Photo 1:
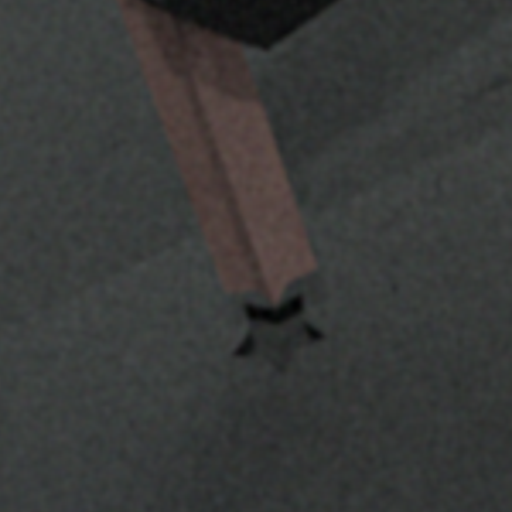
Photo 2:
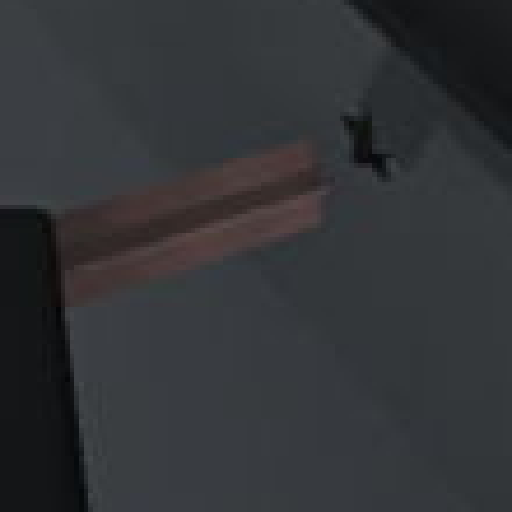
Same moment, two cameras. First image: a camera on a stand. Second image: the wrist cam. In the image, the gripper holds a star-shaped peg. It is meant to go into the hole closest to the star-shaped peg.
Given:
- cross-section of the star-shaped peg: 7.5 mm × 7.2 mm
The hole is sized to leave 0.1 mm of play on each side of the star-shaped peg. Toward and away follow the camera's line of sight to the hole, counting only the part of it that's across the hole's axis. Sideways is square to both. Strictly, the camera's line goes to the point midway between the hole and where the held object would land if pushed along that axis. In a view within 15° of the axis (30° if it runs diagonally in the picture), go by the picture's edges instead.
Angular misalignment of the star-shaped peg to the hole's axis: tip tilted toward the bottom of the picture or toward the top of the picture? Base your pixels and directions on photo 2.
down

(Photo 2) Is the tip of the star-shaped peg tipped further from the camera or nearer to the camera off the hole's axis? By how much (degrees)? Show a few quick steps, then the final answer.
Tip at (306, 179)
20 mm back along its center line: (123, 237)
If it were straight, that would be at (118, 270)
The difference has a component of 15.3 px nearer to the camera
At about 5.16 px/mm, that's 15.3 / 5.16 = 3.0 mm
Its tail end leans asin(3.0 / 20) = 9° that way, so its tip points further from the camera
Answer: 9° further

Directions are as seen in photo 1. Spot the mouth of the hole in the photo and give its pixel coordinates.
(277, 332)

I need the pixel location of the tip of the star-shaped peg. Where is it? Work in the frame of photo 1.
(270, 271)

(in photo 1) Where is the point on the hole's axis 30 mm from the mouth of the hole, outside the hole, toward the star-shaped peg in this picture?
(219, 125)

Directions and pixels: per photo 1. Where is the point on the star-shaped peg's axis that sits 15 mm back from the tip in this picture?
(225, 144)

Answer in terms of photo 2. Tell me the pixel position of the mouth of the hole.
(369, 143)

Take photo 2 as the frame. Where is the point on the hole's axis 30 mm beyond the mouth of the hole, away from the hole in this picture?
(91, 276)

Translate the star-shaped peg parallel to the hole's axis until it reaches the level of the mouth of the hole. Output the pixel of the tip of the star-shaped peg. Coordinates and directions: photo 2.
(376, 145)

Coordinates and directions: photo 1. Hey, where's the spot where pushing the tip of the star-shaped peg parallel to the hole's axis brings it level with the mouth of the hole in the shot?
(285, 323)
